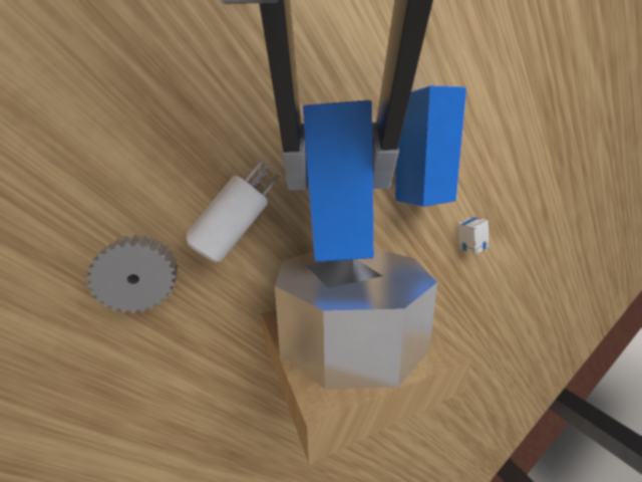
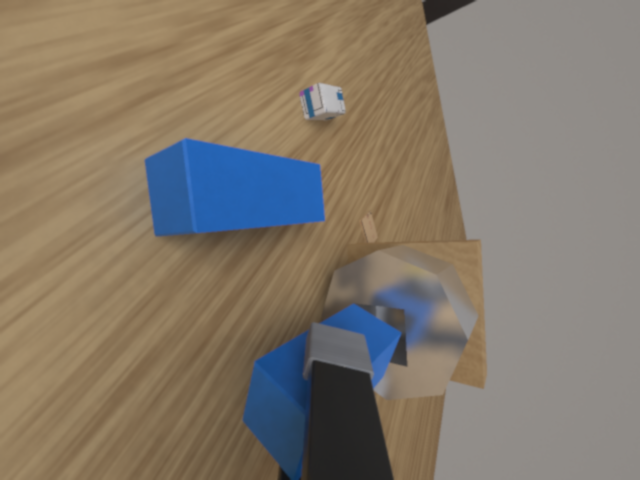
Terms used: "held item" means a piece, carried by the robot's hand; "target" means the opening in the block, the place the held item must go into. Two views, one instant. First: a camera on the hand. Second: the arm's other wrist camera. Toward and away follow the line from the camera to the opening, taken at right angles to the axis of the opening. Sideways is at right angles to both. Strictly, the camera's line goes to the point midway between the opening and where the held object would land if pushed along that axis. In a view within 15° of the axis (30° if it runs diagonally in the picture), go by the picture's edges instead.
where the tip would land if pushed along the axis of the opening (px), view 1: (342, 269)
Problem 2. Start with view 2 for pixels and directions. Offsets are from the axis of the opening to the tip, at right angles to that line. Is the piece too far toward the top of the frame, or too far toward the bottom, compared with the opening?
Too far toward the top
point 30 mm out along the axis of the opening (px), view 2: (356, 351)
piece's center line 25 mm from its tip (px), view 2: (347, 356)
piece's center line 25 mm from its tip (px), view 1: (340, 211)
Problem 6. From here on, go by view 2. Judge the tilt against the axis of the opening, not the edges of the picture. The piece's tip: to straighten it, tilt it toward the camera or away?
Away, by 3°.
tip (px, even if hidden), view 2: (368, 338)
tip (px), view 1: (342, 250)
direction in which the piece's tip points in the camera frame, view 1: [0.07, 0.95, 0.29]
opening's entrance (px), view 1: (342, 270)
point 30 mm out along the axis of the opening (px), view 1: (342, 224)
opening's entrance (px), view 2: (378, 333)
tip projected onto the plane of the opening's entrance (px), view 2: (377, 332)
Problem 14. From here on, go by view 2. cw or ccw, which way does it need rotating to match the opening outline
ccw
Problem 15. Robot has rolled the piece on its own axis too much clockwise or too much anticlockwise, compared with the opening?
clockwise
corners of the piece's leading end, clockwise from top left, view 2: (355, 305), (400, 332), (383, 373), (342, 344)
